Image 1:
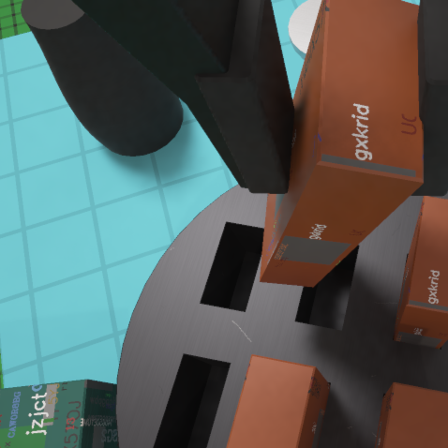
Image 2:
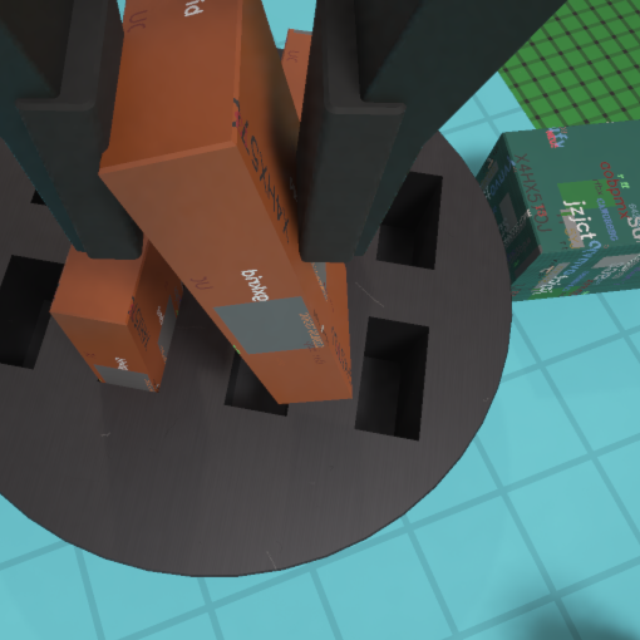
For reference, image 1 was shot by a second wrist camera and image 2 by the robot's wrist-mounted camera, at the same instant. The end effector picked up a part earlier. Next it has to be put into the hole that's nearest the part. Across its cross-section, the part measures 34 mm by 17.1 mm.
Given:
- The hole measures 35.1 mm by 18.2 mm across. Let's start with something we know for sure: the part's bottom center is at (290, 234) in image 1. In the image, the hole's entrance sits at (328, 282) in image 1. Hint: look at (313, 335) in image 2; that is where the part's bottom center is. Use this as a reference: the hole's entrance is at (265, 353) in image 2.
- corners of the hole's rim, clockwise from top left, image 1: (315, 237), (359, 245), (341, 330), (294, 321)
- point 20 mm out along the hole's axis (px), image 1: (323, 265)
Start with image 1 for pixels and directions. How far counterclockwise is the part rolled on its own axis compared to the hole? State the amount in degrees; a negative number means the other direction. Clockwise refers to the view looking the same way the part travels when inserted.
10
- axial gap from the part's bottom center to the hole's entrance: 32.0 mm
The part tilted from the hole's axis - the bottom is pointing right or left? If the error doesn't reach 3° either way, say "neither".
left
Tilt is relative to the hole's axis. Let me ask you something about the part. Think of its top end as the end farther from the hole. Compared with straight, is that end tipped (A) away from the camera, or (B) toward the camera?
B
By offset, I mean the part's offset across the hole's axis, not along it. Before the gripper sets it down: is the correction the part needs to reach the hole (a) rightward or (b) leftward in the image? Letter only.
a
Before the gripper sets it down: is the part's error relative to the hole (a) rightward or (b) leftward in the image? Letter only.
b
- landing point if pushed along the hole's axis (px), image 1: (302, 266)
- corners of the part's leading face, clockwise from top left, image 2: (281, 280), (344, 271), (350, 397), (281, 402)
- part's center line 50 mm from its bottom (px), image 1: (325, 169)
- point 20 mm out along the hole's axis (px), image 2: (268, 328)
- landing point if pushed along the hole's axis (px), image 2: (301, 374)
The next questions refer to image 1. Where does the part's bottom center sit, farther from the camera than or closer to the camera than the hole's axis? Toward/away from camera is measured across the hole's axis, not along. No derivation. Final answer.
farther
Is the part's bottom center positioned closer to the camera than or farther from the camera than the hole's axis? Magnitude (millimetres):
farther, 9.5 mm
